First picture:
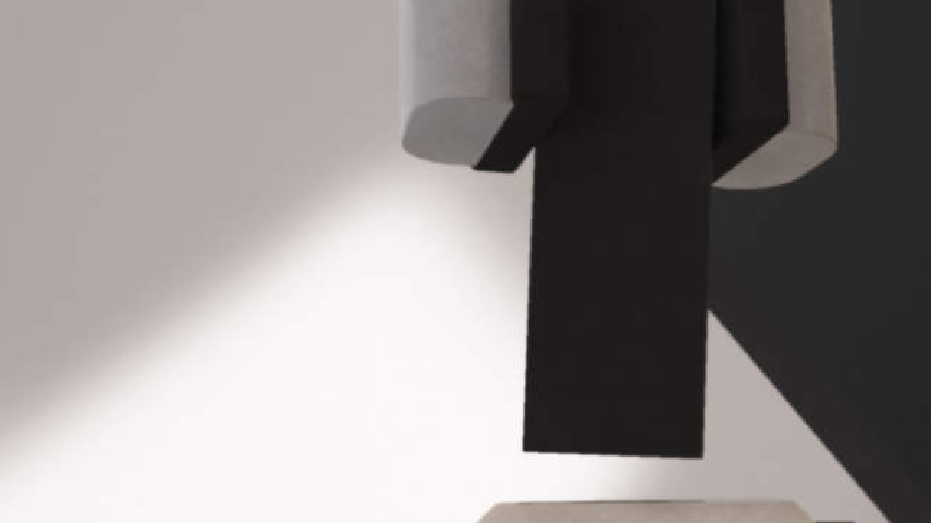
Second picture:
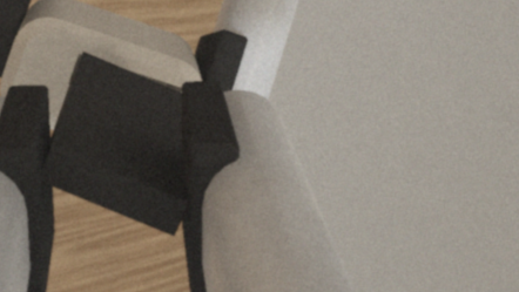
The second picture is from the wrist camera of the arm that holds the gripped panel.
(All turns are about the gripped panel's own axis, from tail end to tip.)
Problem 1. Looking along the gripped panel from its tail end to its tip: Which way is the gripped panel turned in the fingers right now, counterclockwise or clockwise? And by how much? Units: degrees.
24° clockwise

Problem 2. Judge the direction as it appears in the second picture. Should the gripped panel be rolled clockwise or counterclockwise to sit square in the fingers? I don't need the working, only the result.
Counterclockwise

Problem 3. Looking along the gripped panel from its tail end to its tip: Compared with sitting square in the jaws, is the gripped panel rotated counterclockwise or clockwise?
Clockwise

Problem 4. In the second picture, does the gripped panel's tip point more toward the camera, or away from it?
Away
